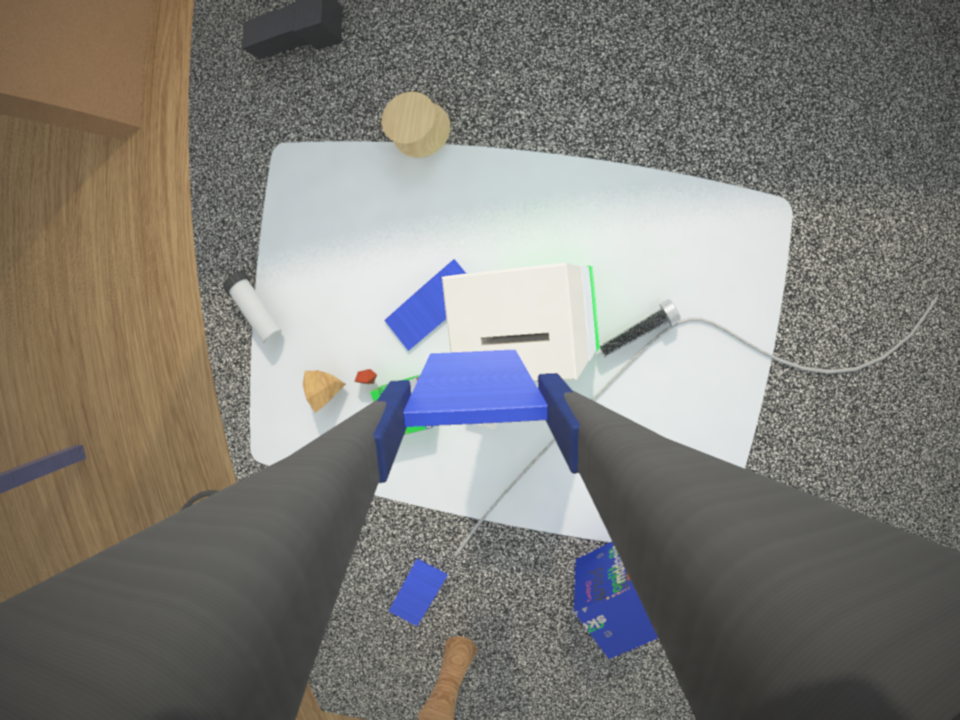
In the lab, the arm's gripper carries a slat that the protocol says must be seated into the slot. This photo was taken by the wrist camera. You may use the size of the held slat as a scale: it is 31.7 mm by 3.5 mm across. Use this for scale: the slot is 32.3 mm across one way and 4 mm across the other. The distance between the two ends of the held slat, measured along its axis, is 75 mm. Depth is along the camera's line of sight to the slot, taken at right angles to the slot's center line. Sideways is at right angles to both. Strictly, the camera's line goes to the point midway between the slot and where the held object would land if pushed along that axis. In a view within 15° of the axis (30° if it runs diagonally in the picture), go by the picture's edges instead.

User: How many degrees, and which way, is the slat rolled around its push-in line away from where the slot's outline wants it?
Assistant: 4° clockwise.
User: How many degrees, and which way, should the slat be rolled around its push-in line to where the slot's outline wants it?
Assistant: 4° counterclockwise.
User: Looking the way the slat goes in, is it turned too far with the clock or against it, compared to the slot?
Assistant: With it
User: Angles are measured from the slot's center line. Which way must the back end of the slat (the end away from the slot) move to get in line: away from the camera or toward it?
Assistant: Away from the camera
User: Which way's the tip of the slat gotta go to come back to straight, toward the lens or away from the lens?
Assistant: Toward
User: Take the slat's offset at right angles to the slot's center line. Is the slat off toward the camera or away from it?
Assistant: away
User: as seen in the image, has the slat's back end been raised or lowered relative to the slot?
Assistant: it's been lowered.
